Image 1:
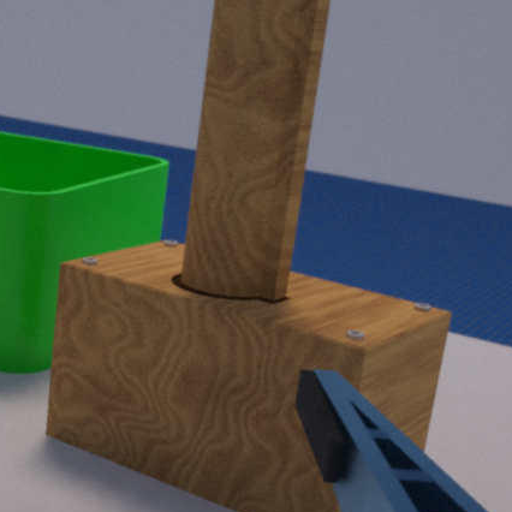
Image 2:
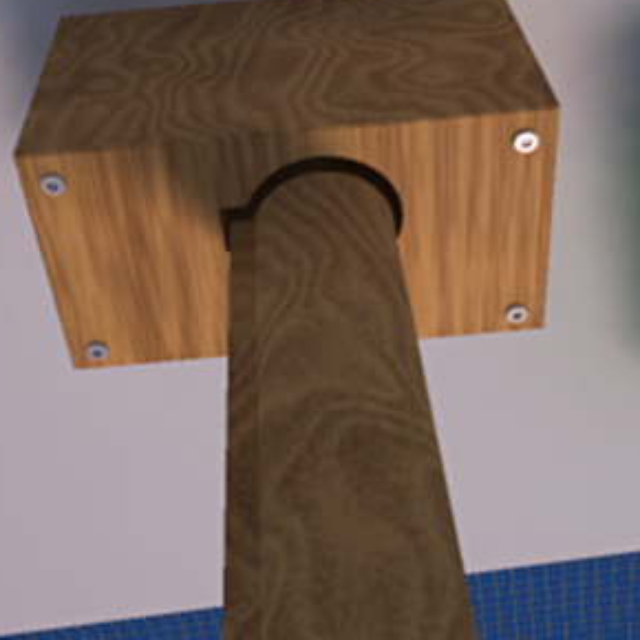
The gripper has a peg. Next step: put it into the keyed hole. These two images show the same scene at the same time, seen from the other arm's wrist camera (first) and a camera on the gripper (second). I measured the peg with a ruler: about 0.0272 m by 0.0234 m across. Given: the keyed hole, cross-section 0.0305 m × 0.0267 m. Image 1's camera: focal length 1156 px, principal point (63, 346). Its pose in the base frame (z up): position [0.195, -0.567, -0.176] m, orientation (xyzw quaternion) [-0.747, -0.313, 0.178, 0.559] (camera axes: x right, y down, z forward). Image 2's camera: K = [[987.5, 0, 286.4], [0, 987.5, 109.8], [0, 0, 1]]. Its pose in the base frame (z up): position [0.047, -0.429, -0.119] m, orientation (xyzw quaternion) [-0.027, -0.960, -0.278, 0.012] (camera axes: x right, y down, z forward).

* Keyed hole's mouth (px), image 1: (223, 285)
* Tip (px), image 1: (226, 284)
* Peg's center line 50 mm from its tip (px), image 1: (253, 84)
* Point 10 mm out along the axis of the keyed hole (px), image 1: (228, 246)
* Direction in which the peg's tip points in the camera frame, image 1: [-0.08, 0.95, 0.31]
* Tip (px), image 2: (323, 228)
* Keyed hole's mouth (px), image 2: (324, 221)
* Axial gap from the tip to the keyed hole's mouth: 0.2 mm
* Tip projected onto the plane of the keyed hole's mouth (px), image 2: (323, 227)
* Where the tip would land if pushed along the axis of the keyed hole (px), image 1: (226, 284)
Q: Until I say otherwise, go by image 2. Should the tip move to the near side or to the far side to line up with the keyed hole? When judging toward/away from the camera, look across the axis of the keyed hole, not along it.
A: Near side
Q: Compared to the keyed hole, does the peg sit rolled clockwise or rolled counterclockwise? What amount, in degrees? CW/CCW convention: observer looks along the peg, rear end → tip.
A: 0°
